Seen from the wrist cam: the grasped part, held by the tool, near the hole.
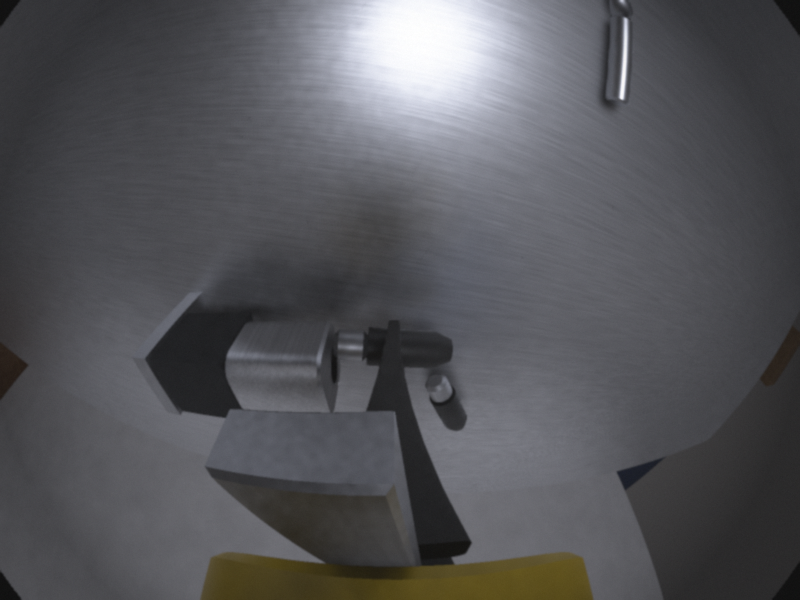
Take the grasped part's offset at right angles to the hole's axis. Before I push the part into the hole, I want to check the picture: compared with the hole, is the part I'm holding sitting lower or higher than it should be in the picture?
higher
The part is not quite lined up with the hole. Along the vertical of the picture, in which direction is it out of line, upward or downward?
Upward
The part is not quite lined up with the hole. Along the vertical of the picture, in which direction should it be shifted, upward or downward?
Downward
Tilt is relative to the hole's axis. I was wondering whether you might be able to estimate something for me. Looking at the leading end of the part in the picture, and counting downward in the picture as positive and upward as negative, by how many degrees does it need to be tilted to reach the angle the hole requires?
+4°
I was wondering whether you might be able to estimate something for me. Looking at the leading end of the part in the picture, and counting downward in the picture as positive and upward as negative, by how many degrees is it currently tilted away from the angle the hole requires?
-4°
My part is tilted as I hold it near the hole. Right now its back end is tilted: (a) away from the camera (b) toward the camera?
a
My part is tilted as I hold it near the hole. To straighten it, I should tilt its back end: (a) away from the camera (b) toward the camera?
b
